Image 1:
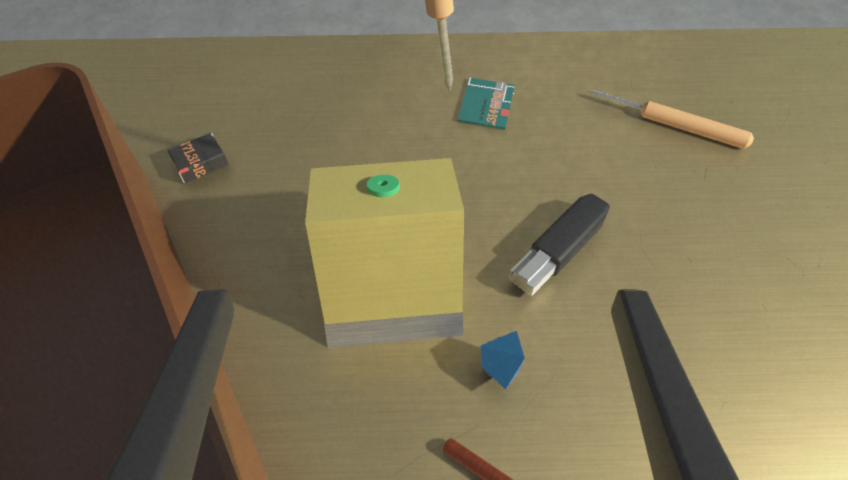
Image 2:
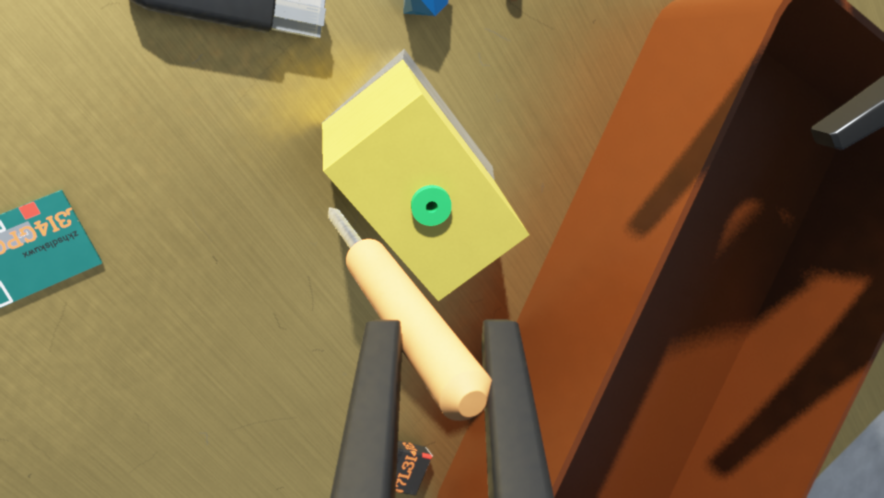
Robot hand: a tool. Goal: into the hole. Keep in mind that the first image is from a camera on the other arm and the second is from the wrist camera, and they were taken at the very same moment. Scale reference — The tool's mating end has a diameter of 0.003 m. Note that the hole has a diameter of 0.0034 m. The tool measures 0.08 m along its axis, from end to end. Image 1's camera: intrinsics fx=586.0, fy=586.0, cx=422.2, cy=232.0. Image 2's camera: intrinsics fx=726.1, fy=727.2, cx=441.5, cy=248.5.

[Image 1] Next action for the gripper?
Tilt the tool's tail end 6° right and 12° away from the camera, pivoting on its tip. Move the tool 24.1 mm left and 16.9 mm toward the camera. Then slide it straight in.
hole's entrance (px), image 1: (383, 183)
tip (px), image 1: (449, 90)
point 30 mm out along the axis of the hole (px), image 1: (376, 102)
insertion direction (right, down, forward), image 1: [0.03, 0.78, 0.62]
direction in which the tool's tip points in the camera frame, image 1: [0.13, 0.63, 0.76]
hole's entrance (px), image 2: (431, 207)
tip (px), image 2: (329, 208)
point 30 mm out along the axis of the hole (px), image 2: (449, 253)
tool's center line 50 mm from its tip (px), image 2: (400, 305)
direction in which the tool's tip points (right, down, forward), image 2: [-0.37, -0.38, 0.85]
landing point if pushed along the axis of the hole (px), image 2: (328, 172)
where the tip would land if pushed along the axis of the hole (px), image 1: (449, 154)
